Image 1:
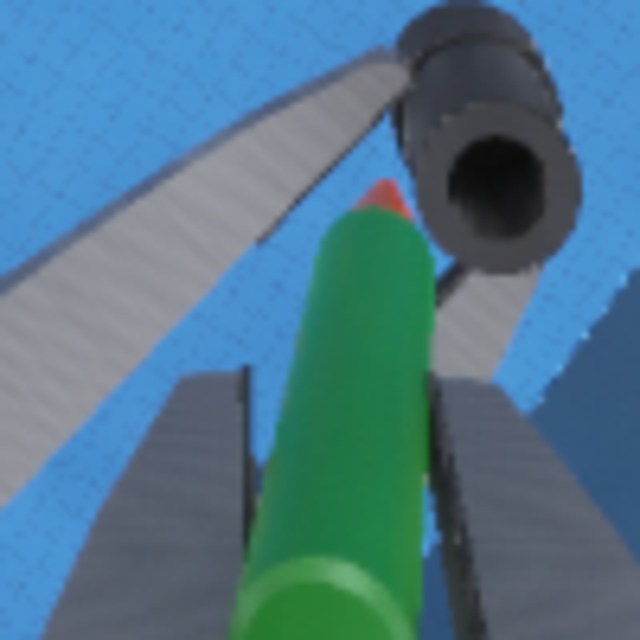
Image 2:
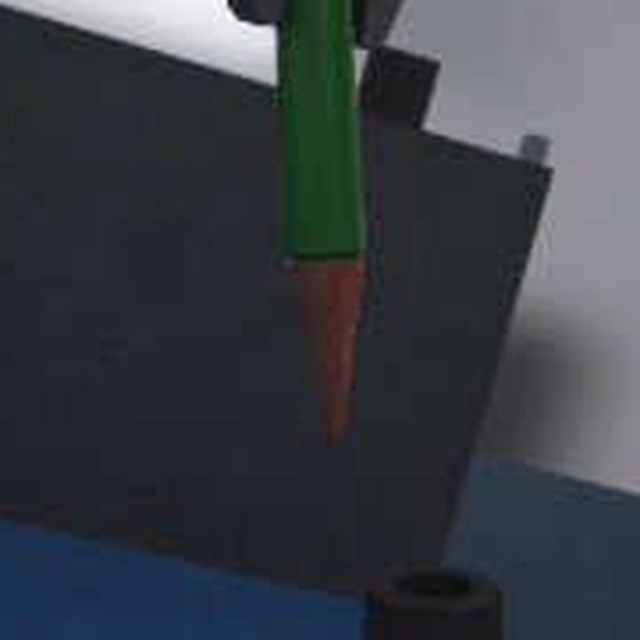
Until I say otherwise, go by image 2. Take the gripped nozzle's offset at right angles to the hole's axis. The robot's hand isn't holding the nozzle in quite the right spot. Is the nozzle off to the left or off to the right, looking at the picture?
It's off to the left.
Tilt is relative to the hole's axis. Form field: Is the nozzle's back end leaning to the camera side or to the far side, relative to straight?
The back end leans 2° to the camera side.
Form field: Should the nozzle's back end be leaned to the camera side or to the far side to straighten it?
The back end should be leaned 2° to the far side.
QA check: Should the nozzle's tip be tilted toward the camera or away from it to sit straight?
The tip should be tilted 2° toward the camera.
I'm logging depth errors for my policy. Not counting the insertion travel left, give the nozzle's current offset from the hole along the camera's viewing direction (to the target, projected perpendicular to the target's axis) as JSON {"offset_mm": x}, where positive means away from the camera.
{"offset_mm": -5.9}
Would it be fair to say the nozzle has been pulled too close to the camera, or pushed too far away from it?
pulled
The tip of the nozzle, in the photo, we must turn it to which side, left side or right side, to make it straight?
left
